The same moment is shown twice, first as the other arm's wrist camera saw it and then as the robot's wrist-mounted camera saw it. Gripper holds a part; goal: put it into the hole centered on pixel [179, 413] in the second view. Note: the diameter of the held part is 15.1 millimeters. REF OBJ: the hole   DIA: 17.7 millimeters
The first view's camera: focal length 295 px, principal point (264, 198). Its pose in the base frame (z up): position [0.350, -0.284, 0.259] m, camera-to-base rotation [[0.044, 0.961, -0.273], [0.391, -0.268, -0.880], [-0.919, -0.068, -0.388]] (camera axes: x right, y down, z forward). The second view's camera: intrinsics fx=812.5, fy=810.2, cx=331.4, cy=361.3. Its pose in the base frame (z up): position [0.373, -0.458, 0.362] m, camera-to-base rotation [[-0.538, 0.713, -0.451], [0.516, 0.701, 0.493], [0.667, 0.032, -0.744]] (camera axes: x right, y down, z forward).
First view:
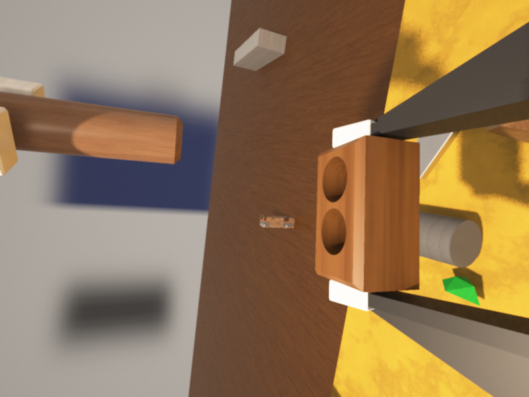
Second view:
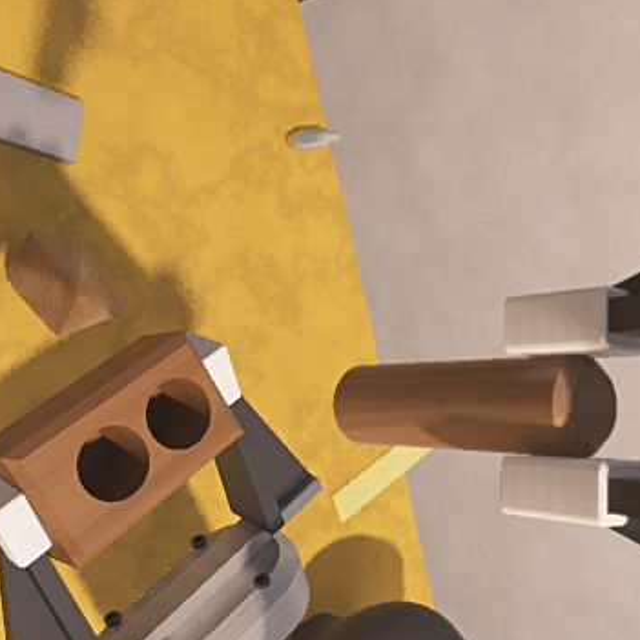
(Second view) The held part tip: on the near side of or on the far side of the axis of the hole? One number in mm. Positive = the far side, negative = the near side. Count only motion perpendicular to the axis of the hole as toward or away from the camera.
7.6
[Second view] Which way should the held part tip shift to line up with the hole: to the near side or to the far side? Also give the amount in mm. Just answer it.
7.6 mm to the near side
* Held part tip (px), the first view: (181, 140)
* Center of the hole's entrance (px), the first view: (333, 179)
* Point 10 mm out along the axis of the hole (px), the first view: (310, 177)
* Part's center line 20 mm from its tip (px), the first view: (112, 133)
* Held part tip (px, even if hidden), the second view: (357, 404)
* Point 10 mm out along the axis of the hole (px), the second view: (200, 414)
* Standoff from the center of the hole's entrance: 57.2 mm
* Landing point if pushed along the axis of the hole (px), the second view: (207, 402)
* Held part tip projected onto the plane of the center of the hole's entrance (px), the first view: (337, 158)
